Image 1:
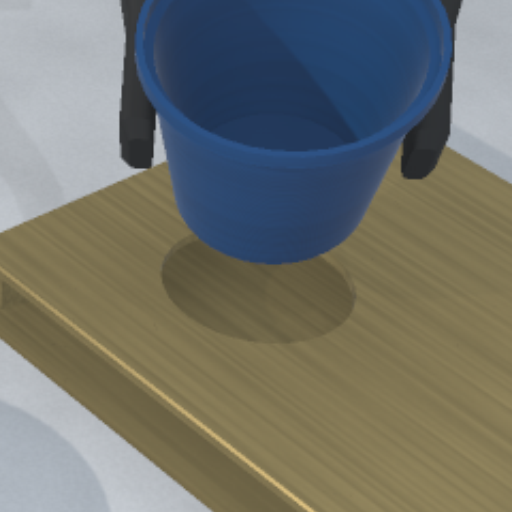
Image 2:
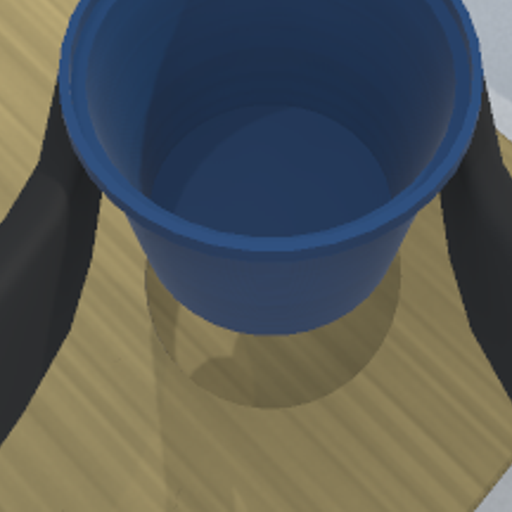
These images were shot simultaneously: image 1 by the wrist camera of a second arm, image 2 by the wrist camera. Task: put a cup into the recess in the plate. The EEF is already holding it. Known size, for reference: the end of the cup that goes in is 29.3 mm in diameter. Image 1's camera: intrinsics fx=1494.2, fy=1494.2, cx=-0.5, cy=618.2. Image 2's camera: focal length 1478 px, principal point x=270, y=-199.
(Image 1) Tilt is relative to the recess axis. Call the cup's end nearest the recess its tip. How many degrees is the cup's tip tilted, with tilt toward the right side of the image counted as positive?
3°
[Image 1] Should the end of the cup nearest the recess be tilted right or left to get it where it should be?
left
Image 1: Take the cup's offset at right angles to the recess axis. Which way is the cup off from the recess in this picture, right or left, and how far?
Left, 1 mm
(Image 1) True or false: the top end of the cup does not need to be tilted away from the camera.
False
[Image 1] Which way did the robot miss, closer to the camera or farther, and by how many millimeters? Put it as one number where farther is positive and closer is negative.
-3 mm
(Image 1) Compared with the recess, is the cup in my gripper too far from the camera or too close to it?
It's too close to the camera.
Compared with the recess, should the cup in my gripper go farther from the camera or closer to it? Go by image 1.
It should go farther from the camera.
